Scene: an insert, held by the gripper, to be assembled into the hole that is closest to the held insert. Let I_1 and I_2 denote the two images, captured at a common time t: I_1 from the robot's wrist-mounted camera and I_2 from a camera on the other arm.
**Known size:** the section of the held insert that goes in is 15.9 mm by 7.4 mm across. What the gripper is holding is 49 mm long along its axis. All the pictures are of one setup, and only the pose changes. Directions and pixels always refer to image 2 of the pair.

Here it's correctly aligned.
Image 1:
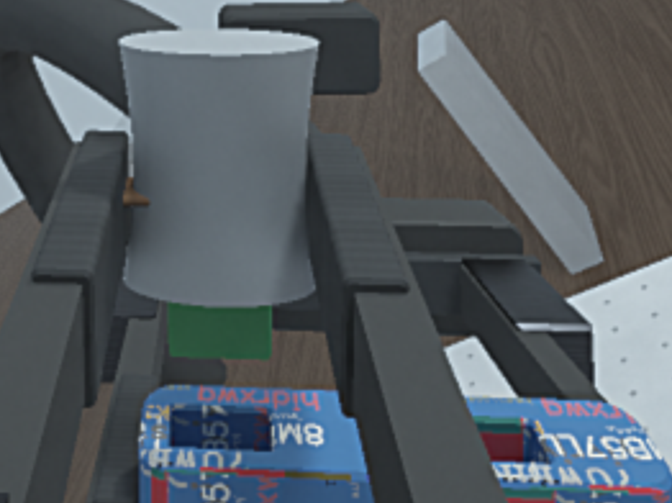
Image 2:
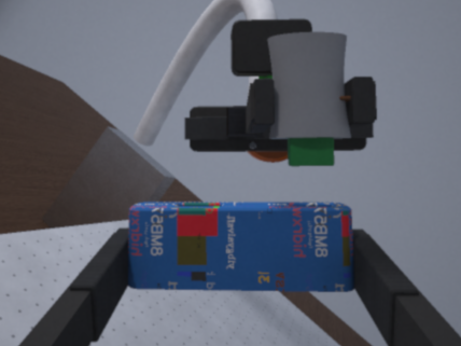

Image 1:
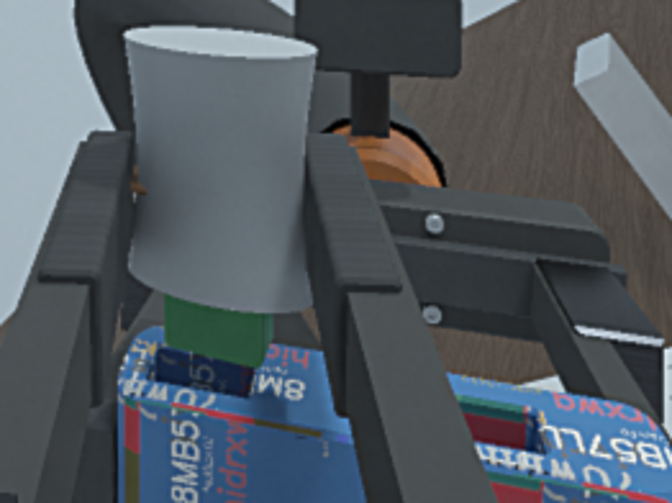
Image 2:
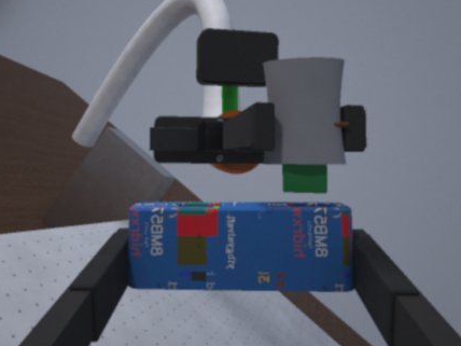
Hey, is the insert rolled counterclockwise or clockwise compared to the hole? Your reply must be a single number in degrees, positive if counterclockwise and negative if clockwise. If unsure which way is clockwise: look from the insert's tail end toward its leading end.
-7
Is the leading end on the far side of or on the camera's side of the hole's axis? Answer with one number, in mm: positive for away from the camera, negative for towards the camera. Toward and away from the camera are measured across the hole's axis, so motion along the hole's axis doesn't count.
-0.8
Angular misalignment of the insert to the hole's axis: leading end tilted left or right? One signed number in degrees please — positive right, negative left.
-1

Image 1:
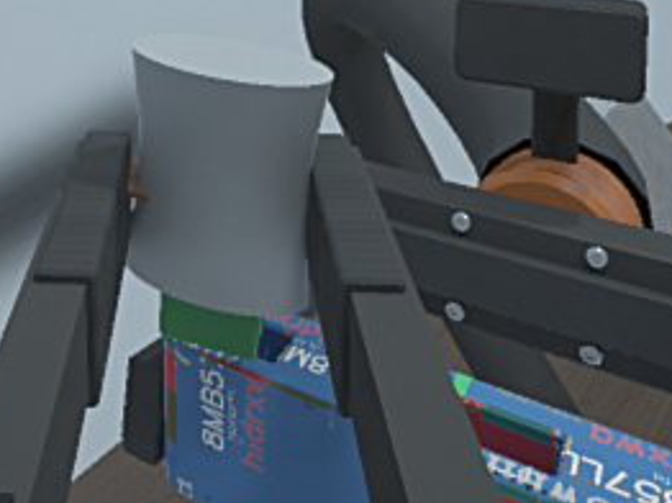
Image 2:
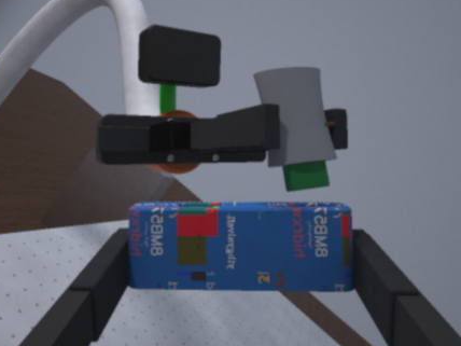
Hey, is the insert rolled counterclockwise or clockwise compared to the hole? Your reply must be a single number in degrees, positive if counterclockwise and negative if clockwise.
16
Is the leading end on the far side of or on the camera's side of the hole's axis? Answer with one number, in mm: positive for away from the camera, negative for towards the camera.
9.1
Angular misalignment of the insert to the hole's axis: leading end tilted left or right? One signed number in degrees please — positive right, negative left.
8
